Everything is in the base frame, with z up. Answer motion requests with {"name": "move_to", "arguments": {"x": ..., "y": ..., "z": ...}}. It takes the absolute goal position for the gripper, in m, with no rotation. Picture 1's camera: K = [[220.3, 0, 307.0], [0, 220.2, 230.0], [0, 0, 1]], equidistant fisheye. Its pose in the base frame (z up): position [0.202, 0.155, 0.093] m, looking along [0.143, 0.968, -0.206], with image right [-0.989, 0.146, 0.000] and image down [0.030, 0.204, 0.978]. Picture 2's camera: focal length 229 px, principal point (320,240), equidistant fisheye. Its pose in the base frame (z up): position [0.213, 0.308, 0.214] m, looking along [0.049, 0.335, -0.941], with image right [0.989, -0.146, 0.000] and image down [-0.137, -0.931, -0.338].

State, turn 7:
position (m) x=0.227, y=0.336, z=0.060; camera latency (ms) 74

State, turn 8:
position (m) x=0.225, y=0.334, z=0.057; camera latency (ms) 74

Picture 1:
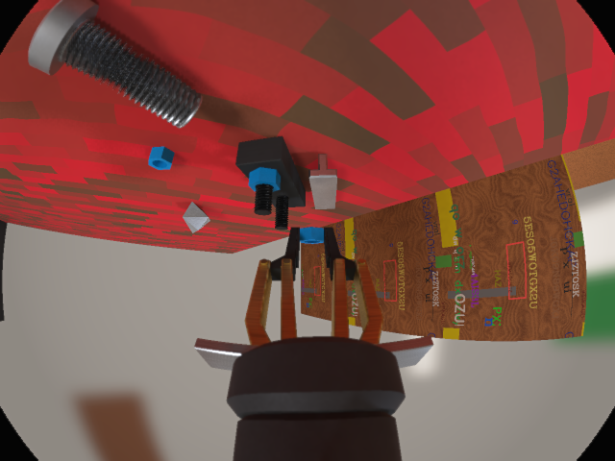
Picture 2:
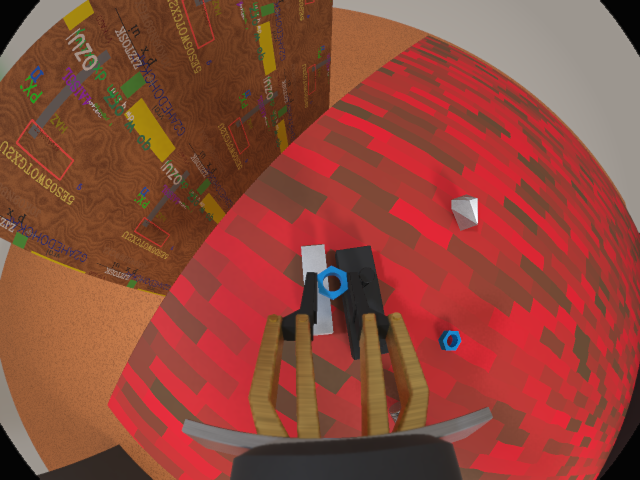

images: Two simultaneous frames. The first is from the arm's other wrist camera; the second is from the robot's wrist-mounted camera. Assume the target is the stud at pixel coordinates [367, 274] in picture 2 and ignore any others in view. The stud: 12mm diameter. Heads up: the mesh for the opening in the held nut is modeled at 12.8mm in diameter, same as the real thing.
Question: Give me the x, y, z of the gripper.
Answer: x=0.225, y=0.334, z=0.057
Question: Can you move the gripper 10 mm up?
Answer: {"name": "move_to", "arguments": {"x": 0.225, "y": 0.334, "z": 0.067}}
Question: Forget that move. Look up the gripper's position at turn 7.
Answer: x=0.227, y=0.336, z=0.060
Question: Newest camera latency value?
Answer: 74 ms
